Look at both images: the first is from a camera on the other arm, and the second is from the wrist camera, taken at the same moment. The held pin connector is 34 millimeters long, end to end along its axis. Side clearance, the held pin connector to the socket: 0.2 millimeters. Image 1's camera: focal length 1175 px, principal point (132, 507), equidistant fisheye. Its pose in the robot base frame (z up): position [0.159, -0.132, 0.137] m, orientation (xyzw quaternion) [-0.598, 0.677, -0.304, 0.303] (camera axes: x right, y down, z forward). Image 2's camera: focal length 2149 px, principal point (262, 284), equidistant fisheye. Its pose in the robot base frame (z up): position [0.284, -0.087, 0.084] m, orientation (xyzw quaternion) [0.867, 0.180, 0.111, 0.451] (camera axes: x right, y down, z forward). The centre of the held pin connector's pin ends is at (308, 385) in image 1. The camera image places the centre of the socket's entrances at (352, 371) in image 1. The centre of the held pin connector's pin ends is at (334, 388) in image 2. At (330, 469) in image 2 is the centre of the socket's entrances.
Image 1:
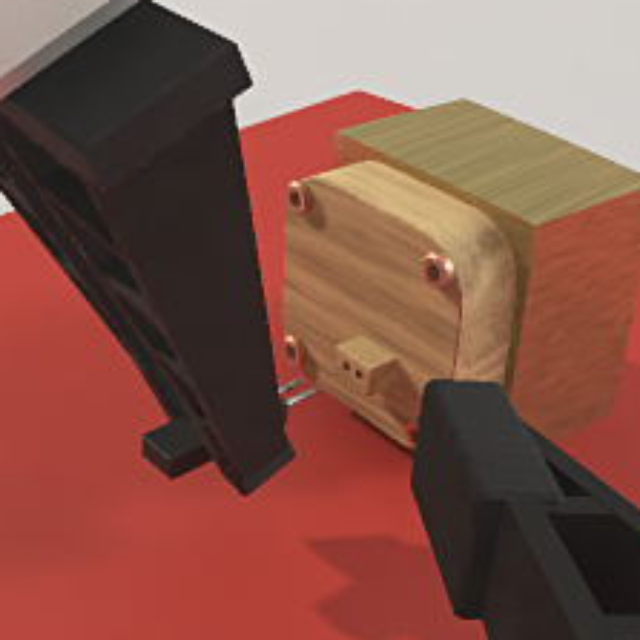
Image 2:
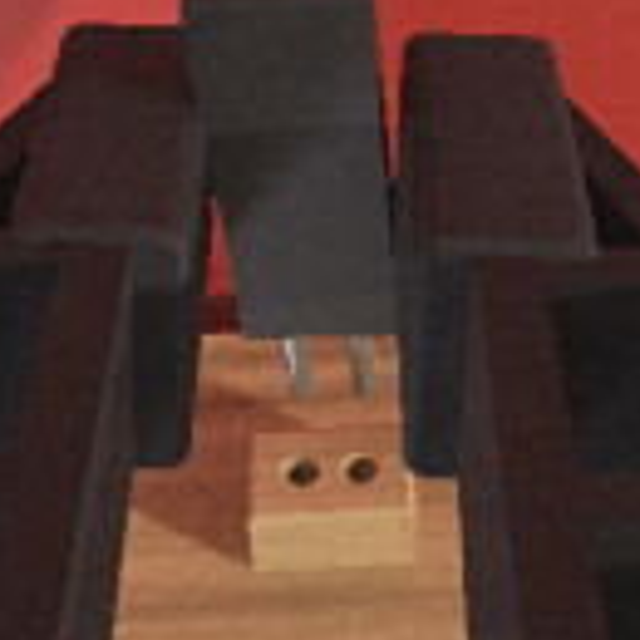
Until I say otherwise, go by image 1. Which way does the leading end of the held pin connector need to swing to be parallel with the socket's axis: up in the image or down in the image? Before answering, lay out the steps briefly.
Leading end at (308, 385)
30 mm back along its center line: (176, 448)
If it were straight, that would be at (171, 443)
The difference has a component of 6.0 px down in the image
At about 6.0 px/mm, that's 6.0 / 6.0 = 1.0 mm
Its tail end leans asin(1.0 / 30) = 2° that way, so its leading end points up in the image
Final answer: down
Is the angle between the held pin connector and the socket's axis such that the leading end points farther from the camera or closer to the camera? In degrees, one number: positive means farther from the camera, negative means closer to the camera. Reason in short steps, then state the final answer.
Leading end at (308, 385)
30 mm back along its center line: (176, 448)
If it were straight, that would be at (171, 443)
The difference has a component of 3.3 px closer to the camera
At about 2.67 px/mm, that's 3.3 / 2.67 = 1.2 mm
Its tail end leans asin(1.2 / 30) = 2° that way, so its leading end points farther from the camera
Final answer: +2
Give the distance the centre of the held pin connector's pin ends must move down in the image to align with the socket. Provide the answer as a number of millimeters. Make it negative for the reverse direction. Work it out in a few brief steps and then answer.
Leading end at (308, 385), socket at (352, 371)
Gap along the axis ≈ 10.2 mm
Pushed straight in, it lands at (351, 367)
Its miss has a component of 4.2 px up in the image
Scale that way ≈ 5.45 px/mm
Offset = 4.2 / 5.45 = 0.8 mm
Final answer: +0.8
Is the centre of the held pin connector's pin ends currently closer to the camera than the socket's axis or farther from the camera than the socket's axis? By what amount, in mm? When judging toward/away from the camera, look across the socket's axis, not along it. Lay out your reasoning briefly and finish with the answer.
Image 1: leading end at (308, 385), socket at (352, 371)
Image 2: leading end at (334, 388), socket at (330, 469)
Let g be the gap along the axis, d the offset away from image 1's camera, and s the offset downward in image 1
s ≈ -0.8 mm
In image 1 it looks 8.2 mm out along the axis: 0.81 g + 0.59 d = 8.2
In image 2 it looks 0.4 mm across the axis (right is positive): 0.74 d - 0.67 s = 0.4
Solving: g = 10.3 mm, d = -0.2 mm
Final answer: 0.2 mm closer
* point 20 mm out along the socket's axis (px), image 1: (267, 407)
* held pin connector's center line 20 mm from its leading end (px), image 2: (303, 168)
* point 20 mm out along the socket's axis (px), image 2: (321, 277)
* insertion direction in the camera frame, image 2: [0.05, 0.57, 0.82]
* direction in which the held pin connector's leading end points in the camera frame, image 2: [0.10, 0.56, 0.82]
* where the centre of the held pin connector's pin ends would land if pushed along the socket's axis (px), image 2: (338, 479)
